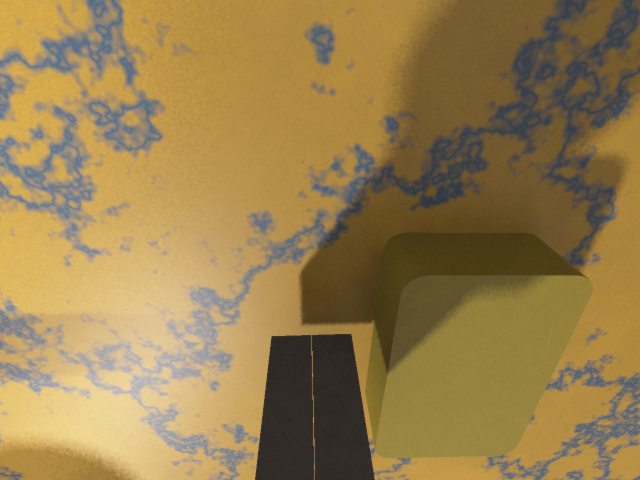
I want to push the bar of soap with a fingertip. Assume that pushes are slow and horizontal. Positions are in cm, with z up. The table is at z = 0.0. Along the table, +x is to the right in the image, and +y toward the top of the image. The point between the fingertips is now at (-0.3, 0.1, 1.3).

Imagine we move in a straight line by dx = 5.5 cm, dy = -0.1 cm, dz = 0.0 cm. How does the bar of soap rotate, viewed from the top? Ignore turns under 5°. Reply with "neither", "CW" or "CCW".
neither

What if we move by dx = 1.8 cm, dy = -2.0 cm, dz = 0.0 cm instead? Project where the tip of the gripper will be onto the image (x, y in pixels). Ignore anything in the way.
(361, 395)

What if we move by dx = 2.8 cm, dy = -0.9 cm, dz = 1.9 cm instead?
(405, 423)

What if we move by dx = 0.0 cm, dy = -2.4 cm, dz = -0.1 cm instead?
(312, 401)

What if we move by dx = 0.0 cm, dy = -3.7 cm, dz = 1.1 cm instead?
(313, 454)
